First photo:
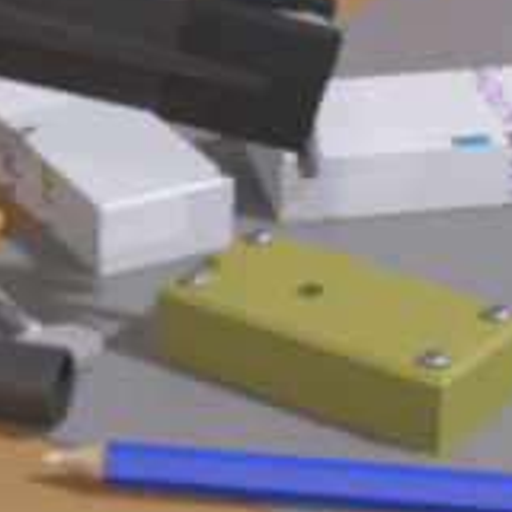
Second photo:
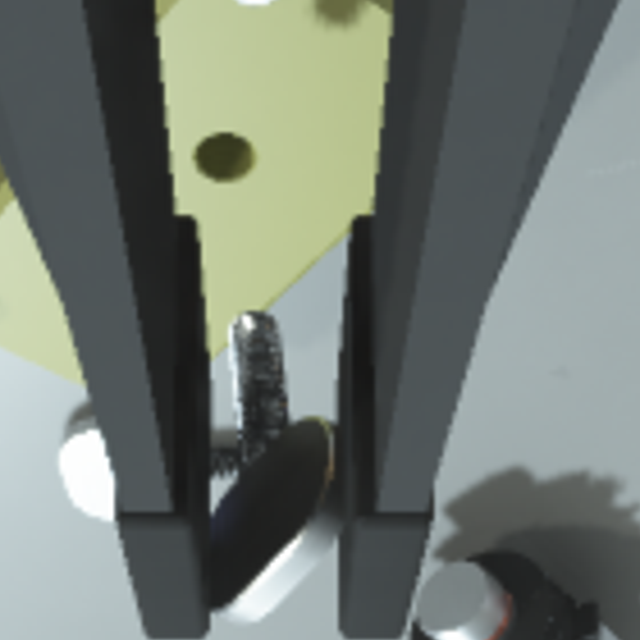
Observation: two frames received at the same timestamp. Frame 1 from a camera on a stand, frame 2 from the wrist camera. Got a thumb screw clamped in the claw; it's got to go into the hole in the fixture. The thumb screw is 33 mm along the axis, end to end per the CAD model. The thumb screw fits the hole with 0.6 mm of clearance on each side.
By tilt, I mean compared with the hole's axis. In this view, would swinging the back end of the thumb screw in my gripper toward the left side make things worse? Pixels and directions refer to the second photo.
No
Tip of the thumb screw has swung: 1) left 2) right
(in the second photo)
1
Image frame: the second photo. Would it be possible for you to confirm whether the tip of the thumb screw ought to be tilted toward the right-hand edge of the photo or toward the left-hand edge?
It ought to be tilted toward the right-hand edge.
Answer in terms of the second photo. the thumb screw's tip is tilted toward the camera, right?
no
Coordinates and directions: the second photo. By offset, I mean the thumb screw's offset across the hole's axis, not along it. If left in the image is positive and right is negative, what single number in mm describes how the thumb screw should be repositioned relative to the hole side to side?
+3.3 mm
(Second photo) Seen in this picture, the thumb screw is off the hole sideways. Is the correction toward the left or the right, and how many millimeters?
Toward the left, 3.3 mm
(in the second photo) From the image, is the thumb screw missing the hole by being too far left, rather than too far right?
No
